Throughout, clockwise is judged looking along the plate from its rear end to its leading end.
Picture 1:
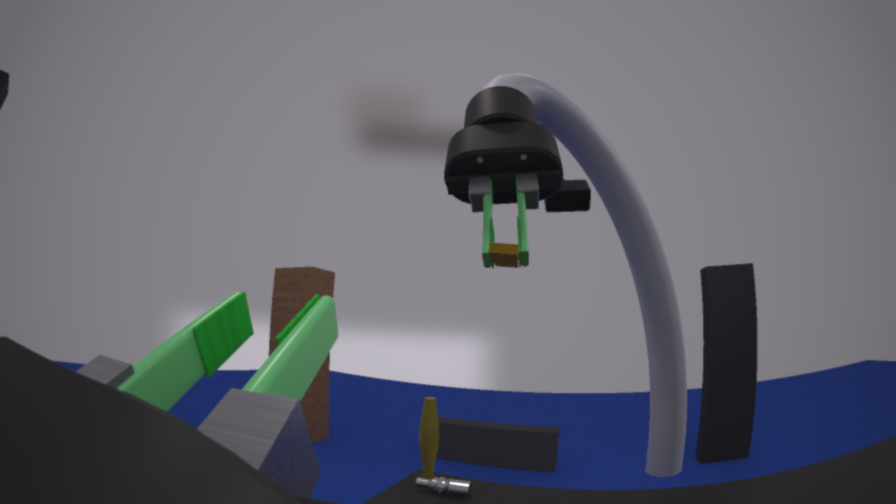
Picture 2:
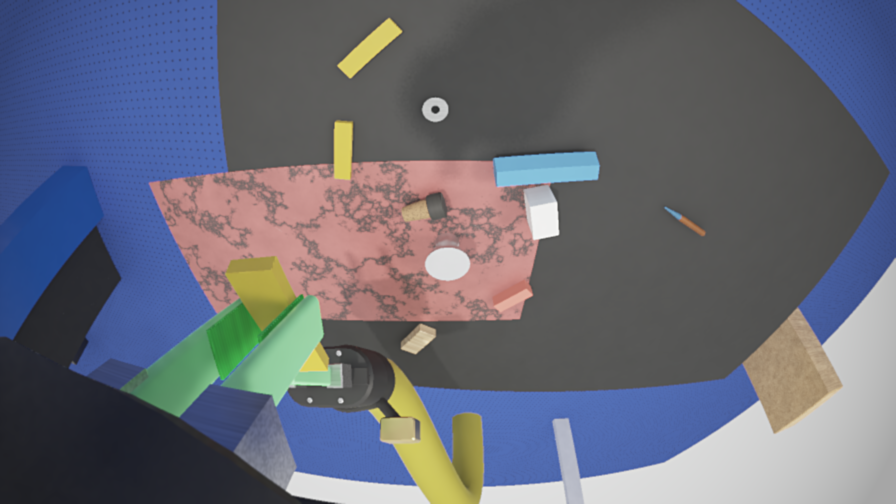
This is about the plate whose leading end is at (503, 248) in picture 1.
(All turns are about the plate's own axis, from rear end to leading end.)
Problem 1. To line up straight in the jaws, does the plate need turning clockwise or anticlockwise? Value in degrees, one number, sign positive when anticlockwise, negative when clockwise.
-7

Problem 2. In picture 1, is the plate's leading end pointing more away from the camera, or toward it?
toward

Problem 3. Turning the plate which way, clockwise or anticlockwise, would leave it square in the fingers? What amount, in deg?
clockwise, 7°
